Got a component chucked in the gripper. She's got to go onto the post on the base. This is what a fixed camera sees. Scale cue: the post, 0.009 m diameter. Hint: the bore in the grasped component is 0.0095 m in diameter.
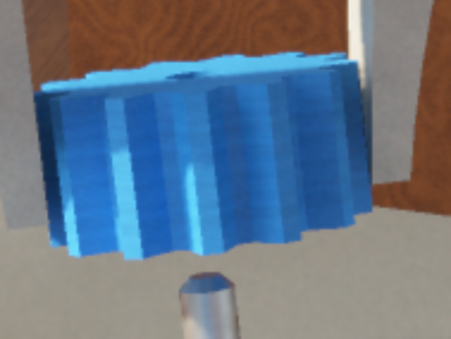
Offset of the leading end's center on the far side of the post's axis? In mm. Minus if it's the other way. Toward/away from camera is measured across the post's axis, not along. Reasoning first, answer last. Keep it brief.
Leading end at (212, 224), post at (205, 275)
Gap along the axis ≈ 8.3 mm
Pushed straight on, it lands at (218, 275)
Its miss has a component of 1.5 px toward the camera
Scale that way ≈ 1.22 px/mm
Offset = 1.5 / 1.22 = 1.2 mm
So: -1.2
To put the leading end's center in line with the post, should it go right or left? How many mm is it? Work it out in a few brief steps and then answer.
Leading end at (212, 224), post at (205, 275)
Gap along the axis ≈ 8.3 mm
Pushed straight on, it lands at (218, 275)
Its miss has a component of 13.5 px right
Scale that way ≈ 6.28 px/mm
Offset = 13.5 / 6.28 = 2.1 mm
So: Left, 2.1 mm
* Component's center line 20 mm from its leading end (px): (198, 99)
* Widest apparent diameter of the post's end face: 31 px
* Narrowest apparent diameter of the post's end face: 6 px
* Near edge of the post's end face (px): (205, 278)
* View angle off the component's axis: 80°
